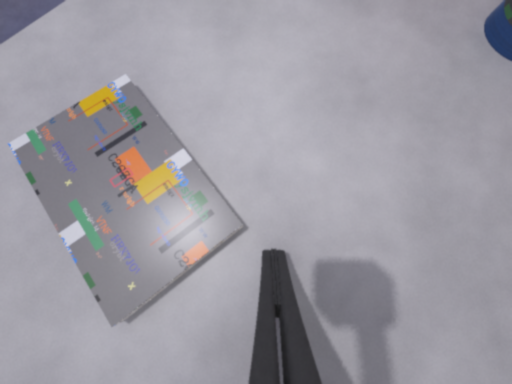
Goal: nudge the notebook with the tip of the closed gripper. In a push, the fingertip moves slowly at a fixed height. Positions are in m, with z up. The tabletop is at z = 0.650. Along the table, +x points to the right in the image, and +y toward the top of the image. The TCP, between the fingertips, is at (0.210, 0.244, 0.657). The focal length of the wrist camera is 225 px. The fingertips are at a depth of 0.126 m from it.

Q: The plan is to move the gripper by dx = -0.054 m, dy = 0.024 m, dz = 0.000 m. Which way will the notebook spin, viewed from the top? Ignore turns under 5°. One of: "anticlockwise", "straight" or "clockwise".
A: straight
